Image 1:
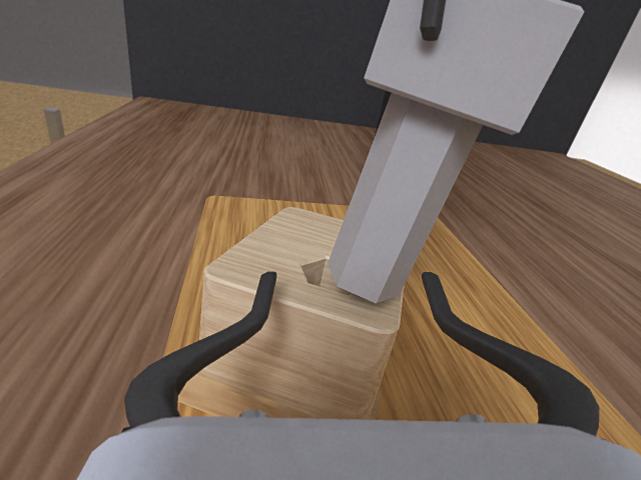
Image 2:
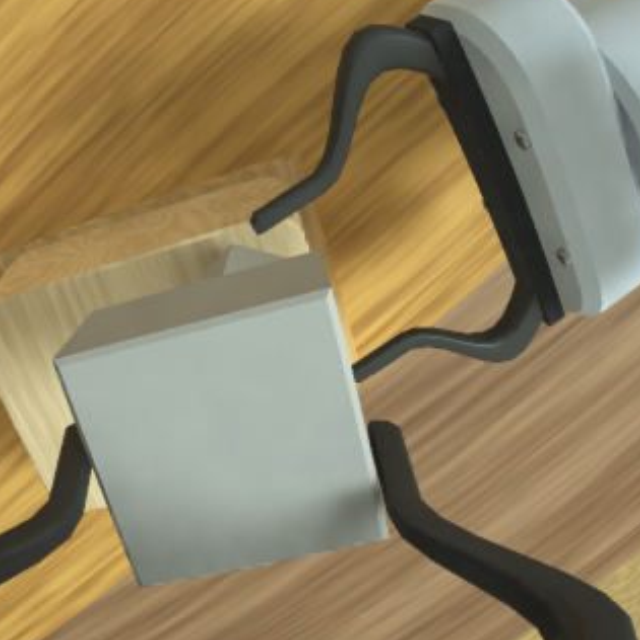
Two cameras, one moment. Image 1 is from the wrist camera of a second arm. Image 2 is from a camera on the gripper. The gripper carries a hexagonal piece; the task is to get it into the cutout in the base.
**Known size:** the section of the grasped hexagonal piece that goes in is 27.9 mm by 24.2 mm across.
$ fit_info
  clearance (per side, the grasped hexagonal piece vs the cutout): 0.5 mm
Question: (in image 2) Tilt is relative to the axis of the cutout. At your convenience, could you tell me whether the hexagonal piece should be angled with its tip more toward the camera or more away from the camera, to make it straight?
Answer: Toward

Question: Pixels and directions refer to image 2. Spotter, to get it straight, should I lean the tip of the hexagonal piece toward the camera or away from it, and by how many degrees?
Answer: Toward the camera, 7°

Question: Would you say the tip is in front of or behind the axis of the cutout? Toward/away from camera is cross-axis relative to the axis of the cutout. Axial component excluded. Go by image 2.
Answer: in front

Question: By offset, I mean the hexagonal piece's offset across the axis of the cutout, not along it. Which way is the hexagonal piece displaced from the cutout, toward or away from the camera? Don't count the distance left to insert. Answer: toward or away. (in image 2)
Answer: toward

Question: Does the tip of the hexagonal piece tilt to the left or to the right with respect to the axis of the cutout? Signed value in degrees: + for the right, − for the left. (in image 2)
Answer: 2

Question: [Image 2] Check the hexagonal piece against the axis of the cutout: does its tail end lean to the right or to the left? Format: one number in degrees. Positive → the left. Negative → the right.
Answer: 2

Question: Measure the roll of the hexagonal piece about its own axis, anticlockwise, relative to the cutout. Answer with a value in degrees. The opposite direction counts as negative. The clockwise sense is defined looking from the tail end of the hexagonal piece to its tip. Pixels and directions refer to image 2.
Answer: -1

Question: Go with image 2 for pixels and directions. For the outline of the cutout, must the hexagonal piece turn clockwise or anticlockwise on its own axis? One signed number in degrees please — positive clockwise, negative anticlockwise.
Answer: -1

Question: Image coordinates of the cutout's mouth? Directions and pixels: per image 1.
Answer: x=335, y=273

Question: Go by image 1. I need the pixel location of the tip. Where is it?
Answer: x=362, y=279

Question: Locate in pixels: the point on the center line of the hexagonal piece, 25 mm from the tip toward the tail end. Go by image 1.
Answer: x=389, y=217

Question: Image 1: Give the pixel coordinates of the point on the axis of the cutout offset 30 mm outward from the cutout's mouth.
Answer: x=351, y=203

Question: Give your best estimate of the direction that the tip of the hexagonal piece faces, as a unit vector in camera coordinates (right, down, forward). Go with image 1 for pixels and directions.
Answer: [-0.30, 0.86, 0.41]

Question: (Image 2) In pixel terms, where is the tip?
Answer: x=247, y=296

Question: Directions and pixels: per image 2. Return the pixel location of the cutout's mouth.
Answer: x=217, y=337

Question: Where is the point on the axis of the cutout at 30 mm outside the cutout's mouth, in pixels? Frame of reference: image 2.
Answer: x=213, y=391

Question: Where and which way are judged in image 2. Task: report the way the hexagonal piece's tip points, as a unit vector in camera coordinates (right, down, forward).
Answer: [0.12, -0.32, 0.94]

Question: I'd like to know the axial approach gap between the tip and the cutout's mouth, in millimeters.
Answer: 7 mm

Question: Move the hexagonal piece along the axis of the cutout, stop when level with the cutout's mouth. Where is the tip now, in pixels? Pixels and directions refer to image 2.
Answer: x=247, y=286

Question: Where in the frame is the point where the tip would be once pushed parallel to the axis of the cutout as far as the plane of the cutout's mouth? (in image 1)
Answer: x=358, y=295
